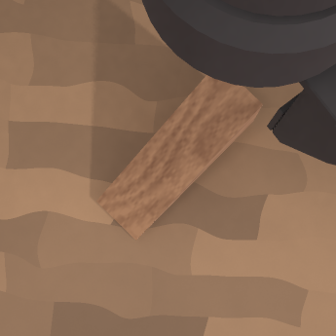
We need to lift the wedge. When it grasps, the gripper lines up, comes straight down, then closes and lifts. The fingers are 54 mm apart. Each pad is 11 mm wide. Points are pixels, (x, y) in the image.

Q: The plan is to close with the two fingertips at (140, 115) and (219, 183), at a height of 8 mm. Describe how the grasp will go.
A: It's held firmly, and lifts cleanly.
